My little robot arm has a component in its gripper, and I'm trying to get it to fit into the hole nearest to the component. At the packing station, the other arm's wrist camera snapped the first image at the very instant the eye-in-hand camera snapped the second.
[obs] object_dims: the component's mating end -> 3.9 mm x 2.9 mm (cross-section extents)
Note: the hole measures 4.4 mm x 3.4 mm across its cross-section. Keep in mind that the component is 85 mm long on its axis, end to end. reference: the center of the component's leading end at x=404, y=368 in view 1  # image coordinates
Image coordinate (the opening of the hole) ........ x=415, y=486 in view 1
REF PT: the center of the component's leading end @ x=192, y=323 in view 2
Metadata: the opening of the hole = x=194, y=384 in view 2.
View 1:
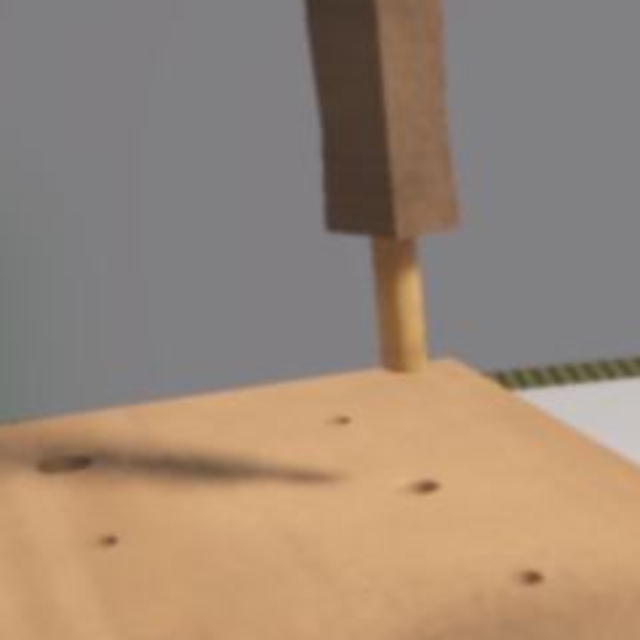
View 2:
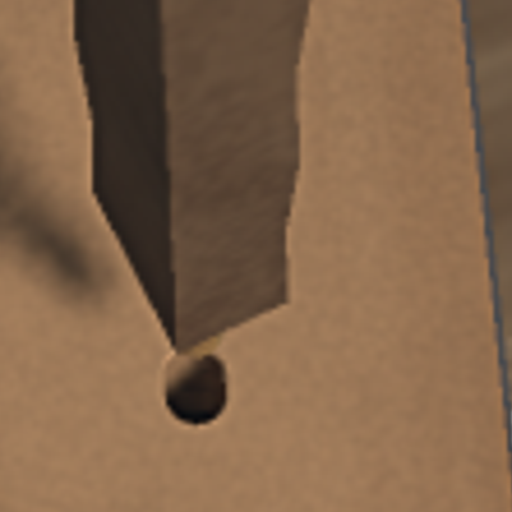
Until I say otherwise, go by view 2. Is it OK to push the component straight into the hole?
No. Turn the component 22 deg clockwise, as seen from its back end. Then slide it straight in.
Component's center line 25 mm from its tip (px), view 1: x=376, y=46
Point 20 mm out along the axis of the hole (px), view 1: x=393, y=234
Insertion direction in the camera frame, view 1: [0.07, 0.99, 0.14]
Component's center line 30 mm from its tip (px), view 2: x=186, y=74
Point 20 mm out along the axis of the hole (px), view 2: x=190, y=249
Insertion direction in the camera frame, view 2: [-0.01, 0.20, 0.98]
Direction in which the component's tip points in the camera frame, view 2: [-0.01, 0.19, 0.98]
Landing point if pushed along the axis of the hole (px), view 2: x=193, y=382
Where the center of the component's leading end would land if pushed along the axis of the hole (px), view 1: x=414, y=486
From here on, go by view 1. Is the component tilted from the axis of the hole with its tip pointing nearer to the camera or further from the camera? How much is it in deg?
0 deg
